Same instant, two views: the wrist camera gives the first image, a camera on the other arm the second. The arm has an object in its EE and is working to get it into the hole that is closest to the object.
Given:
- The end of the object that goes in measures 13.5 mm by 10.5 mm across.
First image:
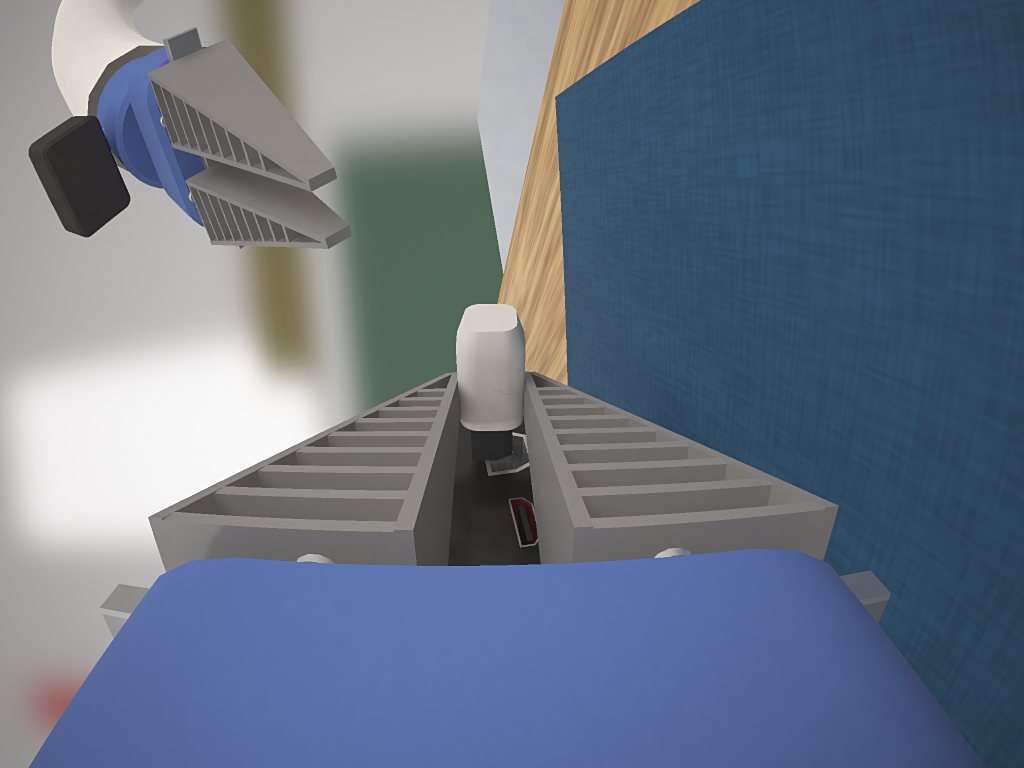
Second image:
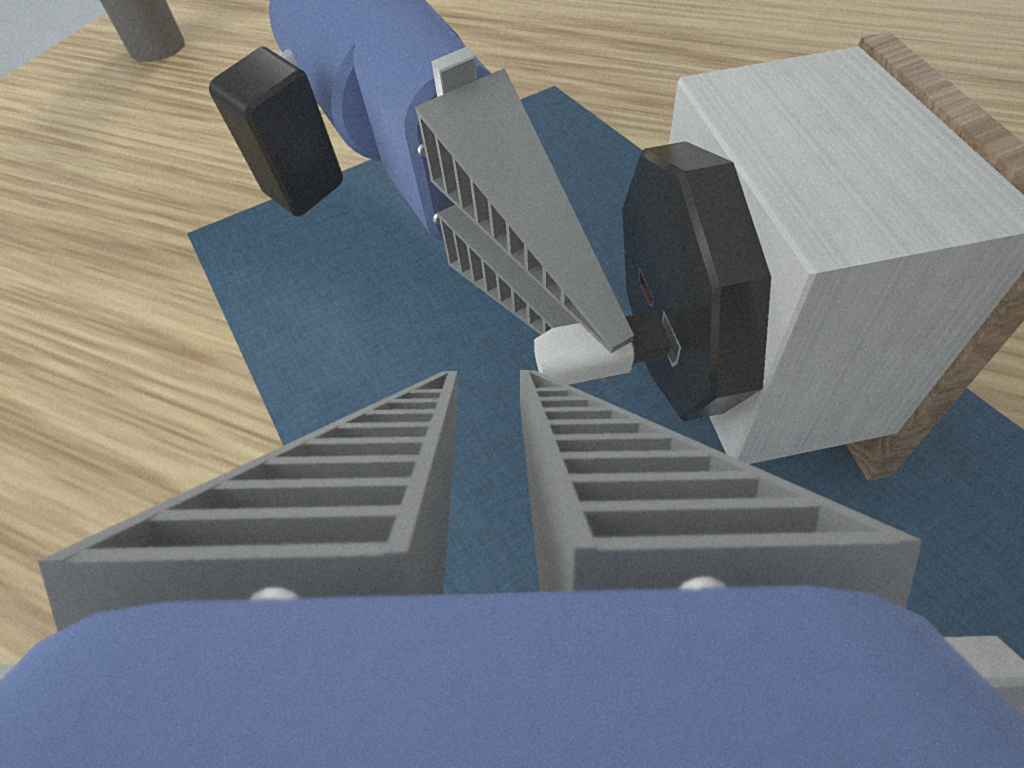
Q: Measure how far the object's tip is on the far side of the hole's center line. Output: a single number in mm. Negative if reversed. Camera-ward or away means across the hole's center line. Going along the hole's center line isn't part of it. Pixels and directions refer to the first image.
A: -0.1
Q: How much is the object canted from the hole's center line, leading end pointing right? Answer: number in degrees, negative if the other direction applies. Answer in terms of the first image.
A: 0.0
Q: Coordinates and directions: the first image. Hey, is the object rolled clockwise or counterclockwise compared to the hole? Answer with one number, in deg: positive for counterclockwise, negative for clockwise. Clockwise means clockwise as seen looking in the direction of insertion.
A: -8.8
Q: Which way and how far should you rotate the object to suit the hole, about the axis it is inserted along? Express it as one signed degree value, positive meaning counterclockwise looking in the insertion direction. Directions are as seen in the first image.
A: +8.8°
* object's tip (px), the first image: (492, 443)
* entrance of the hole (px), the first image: (507, 451)
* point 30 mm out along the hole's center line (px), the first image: (508, 363)
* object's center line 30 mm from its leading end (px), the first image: (490, 352)
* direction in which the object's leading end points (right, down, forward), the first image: [-0.01, 0.78, 0.62]
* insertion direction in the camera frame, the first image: [-0.01, 0.78, 0.62]
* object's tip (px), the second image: (661, 336)
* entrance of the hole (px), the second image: (669, 341)
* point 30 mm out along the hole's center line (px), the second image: (578, 359)
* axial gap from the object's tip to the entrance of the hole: 3.4 mm
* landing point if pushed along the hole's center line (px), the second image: (671, 334)
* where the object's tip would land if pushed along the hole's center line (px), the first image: (492, 451)
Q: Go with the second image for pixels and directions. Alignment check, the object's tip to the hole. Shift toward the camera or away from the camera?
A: away
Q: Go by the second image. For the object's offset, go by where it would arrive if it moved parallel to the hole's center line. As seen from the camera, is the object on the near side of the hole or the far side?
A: near
